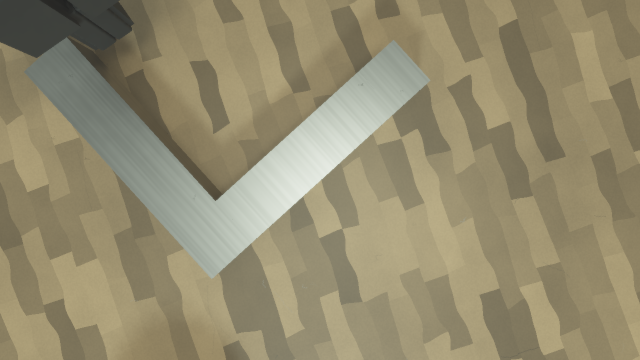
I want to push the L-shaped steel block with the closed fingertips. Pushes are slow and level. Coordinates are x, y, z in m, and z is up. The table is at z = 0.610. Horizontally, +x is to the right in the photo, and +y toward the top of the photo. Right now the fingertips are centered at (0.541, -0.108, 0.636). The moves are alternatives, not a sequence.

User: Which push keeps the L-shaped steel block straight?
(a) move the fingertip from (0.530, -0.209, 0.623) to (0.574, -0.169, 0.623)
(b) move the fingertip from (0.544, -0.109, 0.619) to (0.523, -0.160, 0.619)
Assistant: (a)
